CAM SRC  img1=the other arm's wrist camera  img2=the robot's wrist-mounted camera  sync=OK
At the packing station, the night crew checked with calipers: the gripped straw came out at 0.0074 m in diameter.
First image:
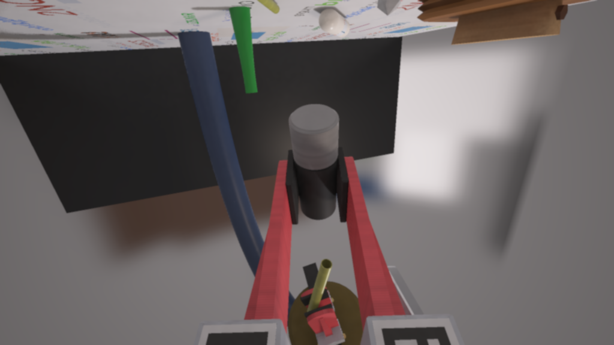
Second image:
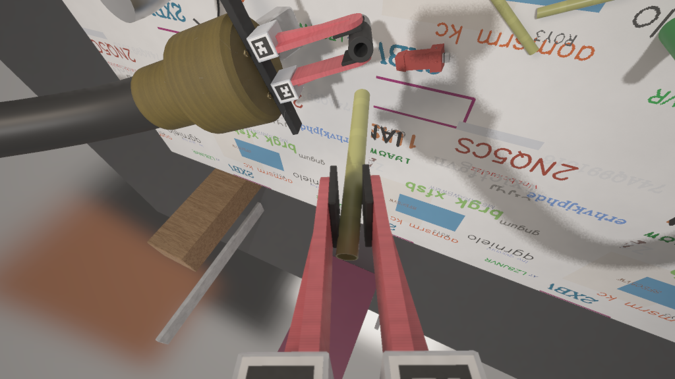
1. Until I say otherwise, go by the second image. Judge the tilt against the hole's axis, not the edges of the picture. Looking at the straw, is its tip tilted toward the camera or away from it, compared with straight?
toward
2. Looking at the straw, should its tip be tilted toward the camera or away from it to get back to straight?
away
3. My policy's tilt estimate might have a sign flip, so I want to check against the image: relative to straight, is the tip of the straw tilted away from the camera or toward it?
The tip is tilted toward the camera.
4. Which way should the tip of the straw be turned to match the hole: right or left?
Left
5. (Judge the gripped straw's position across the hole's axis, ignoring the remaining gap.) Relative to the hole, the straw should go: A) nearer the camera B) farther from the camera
B
